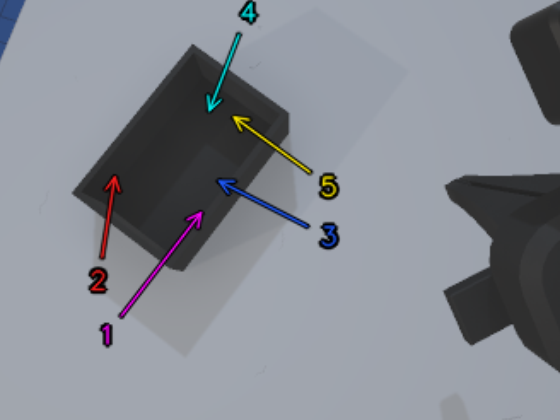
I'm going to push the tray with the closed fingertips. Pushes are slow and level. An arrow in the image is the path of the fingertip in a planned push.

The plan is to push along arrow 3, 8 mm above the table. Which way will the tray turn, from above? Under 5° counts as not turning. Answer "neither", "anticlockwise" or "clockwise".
neither
